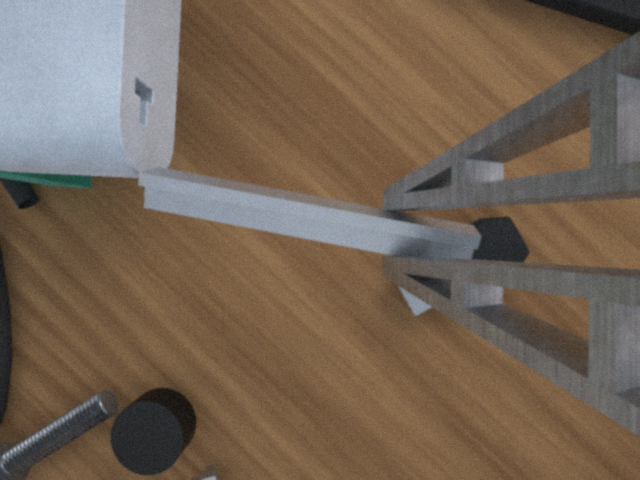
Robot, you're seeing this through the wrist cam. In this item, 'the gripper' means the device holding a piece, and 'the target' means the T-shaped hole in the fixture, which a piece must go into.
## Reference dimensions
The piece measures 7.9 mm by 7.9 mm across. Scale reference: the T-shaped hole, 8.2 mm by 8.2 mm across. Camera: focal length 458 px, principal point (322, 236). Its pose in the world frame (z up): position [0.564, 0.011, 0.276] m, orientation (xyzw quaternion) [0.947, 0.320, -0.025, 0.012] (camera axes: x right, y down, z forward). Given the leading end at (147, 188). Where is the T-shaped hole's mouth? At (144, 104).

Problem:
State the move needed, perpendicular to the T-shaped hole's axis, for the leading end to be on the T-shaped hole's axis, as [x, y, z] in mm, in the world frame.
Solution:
[-9.8, 14.3, -0.3]
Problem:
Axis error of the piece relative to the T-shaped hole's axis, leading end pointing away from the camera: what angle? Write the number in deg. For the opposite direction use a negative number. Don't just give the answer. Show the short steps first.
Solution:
If it were straight, the piece would be seen about 66° from end-on
It's seen about 64° from end-on
Its back end leans 66 - 64 = 2° towards the camera, so its leading end points away from the camera
Answer: 2
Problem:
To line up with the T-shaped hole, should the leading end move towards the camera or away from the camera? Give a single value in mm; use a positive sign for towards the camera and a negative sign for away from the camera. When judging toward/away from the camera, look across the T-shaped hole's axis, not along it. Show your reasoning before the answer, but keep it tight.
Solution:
Leading end at (147, 188), T-shaped hole at (144, 104)
Gap along the axis ≈ 1.8 mm
Pushed straight in, it lands at (139, 187)
Its miss has a component of 6.9 px towards the camera
Scale that way ≈ 2.17 px/mm
Offset = 6.9 / 2.17 = 3.2 mm
Answer: -3.2
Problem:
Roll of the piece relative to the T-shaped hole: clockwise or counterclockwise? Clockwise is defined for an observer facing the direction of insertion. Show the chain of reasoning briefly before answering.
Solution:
Across its leading end, its midline runs from (147, 206) to (148, 169)
Matched to the T-shaped hole, that would run from (144, 206) to (151, 169)
So it's rolled about 17° counterclockwise
Answer: Counterclockwise
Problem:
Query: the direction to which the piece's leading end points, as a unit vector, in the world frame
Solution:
[-0.89, -0.45, -0.02]
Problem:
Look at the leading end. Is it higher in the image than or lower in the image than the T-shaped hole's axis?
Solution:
Lower
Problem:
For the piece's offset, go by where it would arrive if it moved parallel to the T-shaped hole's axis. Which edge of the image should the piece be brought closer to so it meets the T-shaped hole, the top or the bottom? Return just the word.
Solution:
top
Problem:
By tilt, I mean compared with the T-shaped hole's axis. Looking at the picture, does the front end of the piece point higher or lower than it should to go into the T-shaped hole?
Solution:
higher
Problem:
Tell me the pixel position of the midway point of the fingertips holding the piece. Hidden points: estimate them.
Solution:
(393, 233)
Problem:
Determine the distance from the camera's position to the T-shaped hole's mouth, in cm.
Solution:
10.6 cm
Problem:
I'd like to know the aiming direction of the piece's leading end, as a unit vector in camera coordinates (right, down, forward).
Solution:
[-0.98, -0.19, 0.07]
